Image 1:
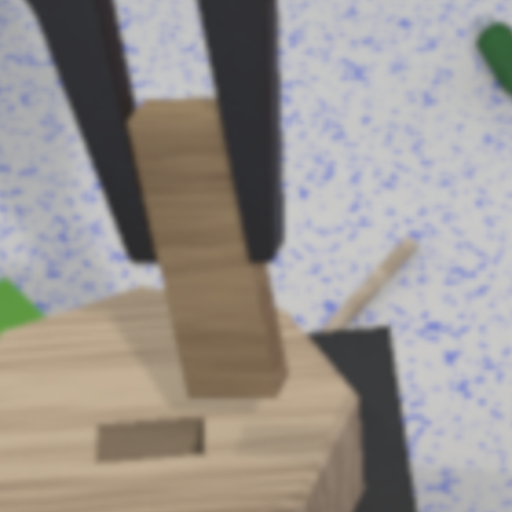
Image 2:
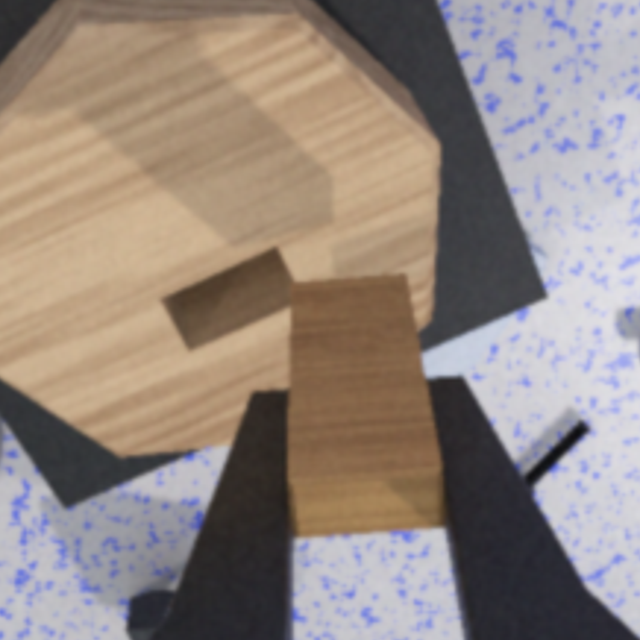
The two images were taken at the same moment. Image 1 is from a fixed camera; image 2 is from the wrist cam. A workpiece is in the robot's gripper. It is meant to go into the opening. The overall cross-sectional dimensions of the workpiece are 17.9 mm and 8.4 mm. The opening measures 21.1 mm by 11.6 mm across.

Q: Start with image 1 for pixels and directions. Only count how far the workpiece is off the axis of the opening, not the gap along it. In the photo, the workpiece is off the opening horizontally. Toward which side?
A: The right side

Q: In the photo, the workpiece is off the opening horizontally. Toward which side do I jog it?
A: The left side

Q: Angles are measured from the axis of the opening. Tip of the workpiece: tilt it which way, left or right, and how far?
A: 5° to the left

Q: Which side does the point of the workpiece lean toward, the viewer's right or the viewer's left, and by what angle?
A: The viewer's right, 5°

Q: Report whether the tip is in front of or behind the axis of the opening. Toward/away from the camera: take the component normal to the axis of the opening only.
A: in front

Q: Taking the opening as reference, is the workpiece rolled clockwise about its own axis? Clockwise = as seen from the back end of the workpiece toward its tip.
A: yes

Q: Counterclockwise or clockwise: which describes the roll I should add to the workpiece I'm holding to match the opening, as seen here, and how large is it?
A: Counterclockwise, 18°.

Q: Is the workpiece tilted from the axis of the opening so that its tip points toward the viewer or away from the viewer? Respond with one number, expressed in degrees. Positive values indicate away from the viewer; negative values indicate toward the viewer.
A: -9

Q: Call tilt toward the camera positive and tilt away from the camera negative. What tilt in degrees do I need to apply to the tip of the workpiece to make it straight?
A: -9°
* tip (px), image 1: [239, 389]
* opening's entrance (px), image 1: [150, 439]
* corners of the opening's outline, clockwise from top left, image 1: [96, 424], [203, 415], [205, 454], [96, 463]
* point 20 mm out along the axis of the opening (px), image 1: [140, 359]
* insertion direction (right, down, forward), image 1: [0.08, 0.79, 0.61]
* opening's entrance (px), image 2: [232, 299]
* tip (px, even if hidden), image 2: [350, 300]
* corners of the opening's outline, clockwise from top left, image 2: [159, 298], [277, 245], [304, 300], [189, 352]
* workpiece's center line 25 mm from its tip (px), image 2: [356, 372]
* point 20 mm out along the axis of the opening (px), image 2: [246, 365]
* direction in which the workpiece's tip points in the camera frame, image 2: [0.00, -0.42, 0.91]
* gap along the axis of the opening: 12.2 mm
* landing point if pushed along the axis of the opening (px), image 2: [337, 263]
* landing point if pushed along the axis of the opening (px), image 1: [243, 437]
